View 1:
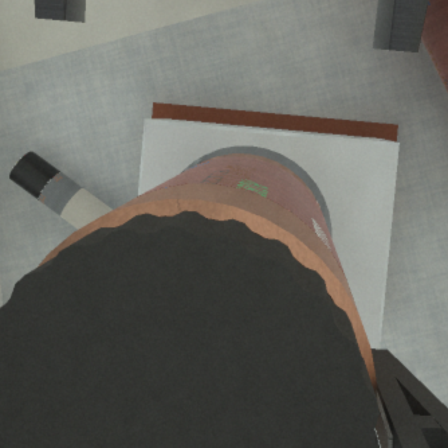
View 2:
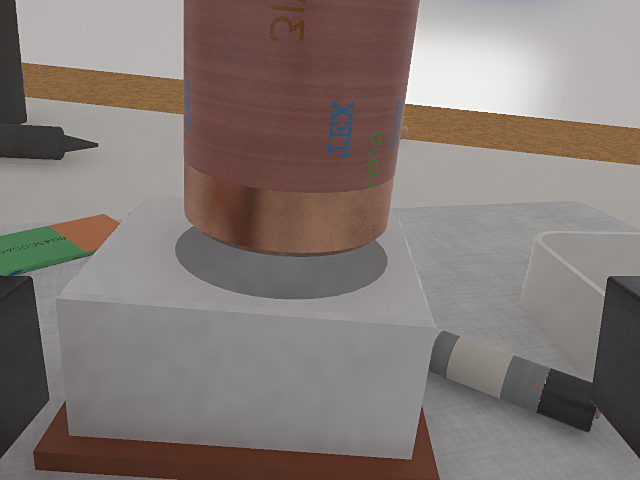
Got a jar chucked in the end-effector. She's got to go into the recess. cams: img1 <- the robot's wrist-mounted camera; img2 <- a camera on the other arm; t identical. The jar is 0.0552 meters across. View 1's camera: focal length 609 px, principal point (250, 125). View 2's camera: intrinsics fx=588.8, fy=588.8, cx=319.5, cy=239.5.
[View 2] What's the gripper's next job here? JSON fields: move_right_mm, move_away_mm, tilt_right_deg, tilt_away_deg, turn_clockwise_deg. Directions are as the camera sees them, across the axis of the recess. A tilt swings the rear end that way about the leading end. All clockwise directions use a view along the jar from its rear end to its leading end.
{"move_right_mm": -0.5, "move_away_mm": -0.1, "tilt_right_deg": 0, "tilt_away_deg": 0, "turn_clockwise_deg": 0}
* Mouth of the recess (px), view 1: (243, 233)
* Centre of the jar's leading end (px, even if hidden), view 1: (240, 238)
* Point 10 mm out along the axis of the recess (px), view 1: (241, 239)
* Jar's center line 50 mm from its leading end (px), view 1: (224, 280)
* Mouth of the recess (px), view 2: (282, 248)
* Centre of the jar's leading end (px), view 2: (286, 217)
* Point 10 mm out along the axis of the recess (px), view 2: (285, 215)
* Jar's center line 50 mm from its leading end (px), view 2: (300, 25)
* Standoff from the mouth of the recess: 0.92 cm
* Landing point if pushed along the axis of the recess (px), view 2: (284, 248)
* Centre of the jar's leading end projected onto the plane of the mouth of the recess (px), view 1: (242, 233)
